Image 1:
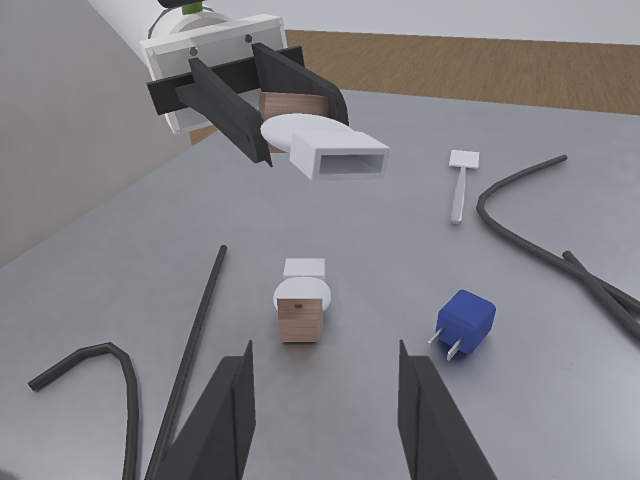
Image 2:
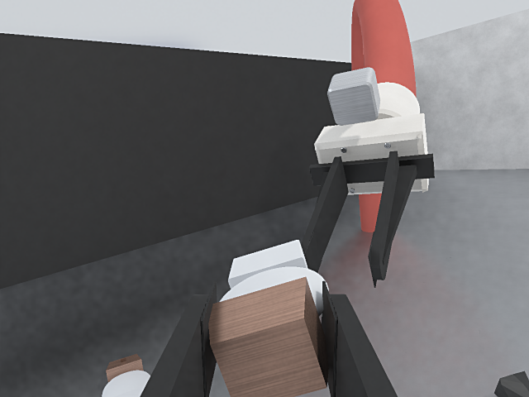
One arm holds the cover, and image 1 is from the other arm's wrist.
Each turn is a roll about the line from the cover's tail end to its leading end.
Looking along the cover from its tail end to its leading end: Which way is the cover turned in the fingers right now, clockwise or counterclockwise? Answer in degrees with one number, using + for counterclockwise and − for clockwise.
17

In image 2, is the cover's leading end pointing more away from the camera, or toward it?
Away
